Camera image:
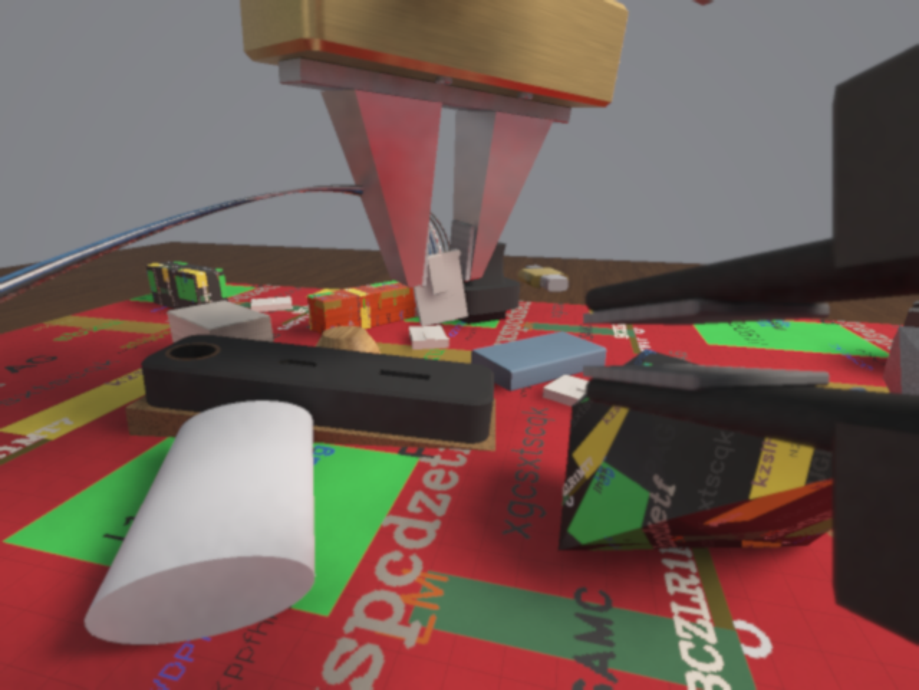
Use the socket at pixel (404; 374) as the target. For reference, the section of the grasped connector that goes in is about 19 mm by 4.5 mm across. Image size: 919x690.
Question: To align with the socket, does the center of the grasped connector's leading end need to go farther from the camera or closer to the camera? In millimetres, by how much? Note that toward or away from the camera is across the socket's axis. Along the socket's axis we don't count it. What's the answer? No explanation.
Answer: Closer, 18 mm
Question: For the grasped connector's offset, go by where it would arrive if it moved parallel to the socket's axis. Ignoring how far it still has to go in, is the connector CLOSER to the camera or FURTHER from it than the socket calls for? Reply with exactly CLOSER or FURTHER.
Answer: FURTHER
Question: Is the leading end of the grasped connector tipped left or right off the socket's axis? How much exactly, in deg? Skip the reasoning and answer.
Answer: Right, 14 deg
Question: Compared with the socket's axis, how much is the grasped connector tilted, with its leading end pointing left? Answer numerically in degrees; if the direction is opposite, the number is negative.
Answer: -14
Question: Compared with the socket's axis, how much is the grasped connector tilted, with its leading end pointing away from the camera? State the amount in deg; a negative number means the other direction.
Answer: 0
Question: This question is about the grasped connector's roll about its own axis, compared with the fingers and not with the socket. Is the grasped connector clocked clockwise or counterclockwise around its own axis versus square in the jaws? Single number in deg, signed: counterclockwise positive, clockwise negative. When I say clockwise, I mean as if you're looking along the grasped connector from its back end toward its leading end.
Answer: -23
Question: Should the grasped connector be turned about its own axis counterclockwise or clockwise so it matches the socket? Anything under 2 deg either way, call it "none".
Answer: Clockwise
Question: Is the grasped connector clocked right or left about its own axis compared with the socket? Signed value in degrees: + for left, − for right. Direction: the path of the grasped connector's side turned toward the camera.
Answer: -21
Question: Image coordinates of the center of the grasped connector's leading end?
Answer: (443,320)
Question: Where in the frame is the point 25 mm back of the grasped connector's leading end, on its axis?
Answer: (433,259)
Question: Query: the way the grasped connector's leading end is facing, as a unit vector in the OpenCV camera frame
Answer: [0.15, 0.93, 0.34]
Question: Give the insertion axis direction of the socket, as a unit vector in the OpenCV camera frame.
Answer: [-0.09, 0.94, 0.34]
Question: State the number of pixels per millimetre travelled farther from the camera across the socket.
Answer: 1.1
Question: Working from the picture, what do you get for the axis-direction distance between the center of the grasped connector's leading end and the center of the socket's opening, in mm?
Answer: 17 mm
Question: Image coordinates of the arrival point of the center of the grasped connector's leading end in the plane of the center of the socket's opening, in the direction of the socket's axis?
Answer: (440,359)
